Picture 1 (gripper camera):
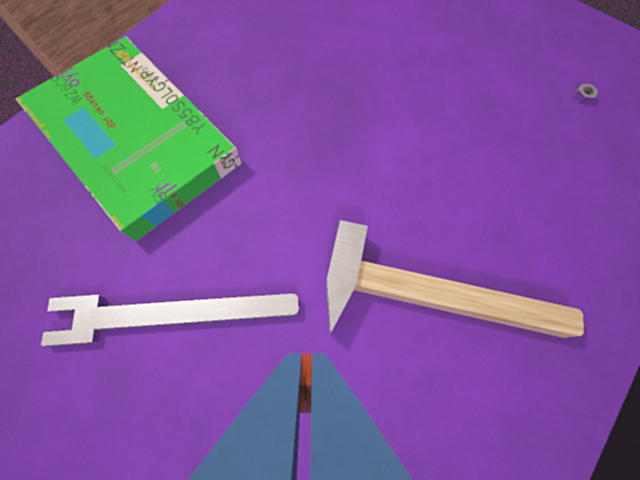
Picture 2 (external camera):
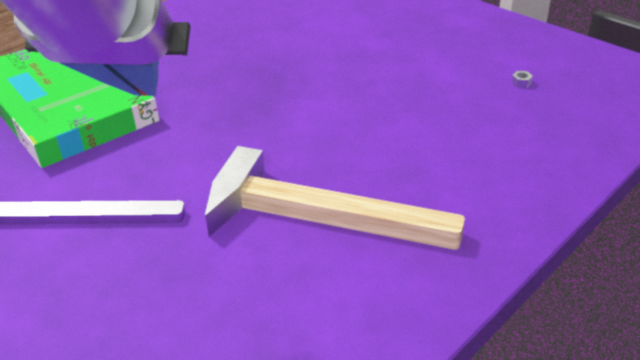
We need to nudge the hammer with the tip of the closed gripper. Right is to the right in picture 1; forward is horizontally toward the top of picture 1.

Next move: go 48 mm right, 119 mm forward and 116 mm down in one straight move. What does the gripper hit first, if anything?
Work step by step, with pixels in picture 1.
Path of the gripper's tip: (306, 366) to (368, 217)
Height above the table: 169 mm to 53 mm
Nothing is in the way.
Answer: Nothing
